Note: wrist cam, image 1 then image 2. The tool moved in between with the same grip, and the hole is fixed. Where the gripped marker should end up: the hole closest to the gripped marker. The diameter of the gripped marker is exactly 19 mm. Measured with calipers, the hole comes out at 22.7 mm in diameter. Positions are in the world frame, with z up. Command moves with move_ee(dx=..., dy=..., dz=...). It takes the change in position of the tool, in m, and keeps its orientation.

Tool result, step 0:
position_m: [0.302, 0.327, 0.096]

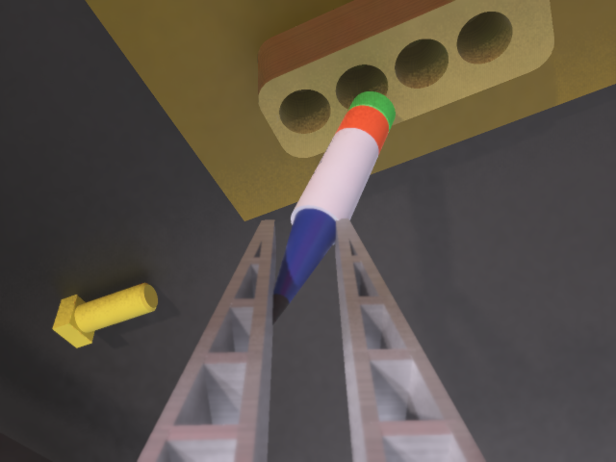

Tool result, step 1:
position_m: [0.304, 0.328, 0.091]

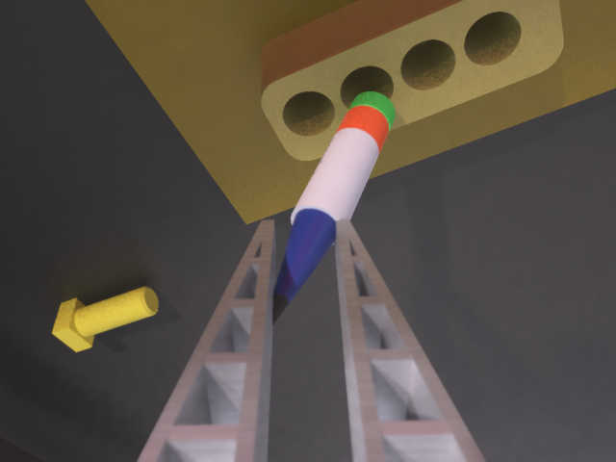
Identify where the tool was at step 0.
[0.302, 0.327, 0.096]
